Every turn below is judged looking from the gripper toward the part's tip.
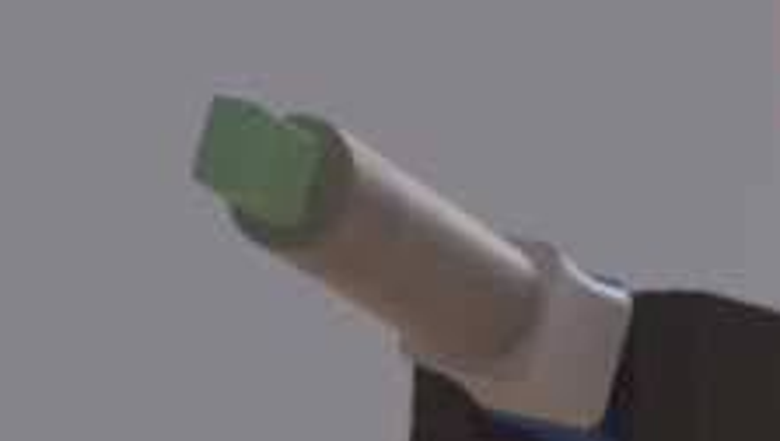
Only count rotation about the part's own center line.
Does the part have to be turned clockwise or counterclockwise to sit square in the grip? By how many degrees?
clockwise, 13°
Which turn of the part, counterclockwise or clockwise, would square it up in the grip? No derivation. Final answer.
clockwise
